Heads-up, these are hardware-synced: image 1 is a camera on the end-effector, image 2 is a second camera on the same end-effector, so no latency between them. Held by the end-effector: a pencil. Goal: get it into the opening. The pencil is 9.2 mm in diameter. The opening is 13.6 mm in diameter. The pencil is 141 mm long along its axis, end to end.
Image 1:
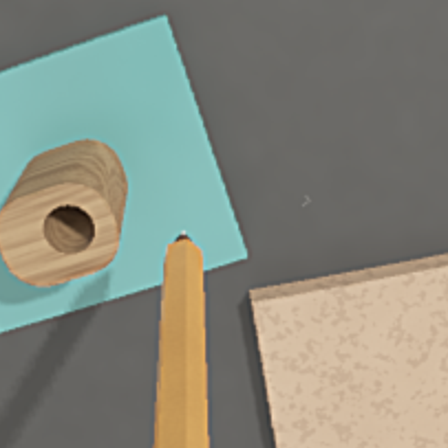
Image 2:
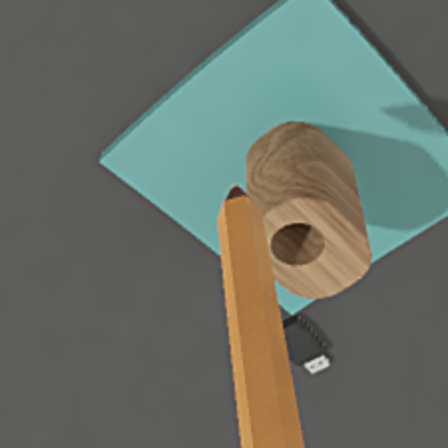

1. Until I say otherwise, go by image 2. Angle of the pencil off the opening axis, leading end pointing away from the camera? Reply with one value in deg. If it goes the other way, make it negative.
1
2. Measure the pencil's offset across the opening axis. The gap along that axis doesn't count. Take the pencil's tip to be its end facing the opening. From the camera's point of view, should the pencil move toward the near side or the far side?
Toward the far side.
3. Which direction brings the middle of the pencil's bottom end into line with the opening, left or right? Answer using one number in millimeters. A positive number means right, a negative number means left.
13.6
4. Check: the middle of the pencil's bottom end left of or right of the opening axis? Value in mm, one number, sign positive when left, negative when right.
13.6
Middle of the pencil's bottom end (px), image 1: [183, 233]
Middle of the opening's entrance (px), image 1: [69, 229]
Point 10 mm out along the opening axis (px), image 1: [64, 244]
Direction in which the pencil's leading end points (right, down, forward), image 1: [-0.01, -0.38, 0.93]
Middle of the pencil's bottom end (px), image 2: [235, 184]
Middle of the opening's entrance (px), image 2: [297, 244]
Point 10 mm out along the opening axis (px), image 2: [299, 268]
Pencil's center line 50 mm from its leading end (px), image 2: [255, 327]
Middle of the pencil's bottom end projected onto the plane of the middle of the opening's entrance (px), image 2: [235, 158]
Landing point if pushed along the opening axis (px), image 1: [183, 216]
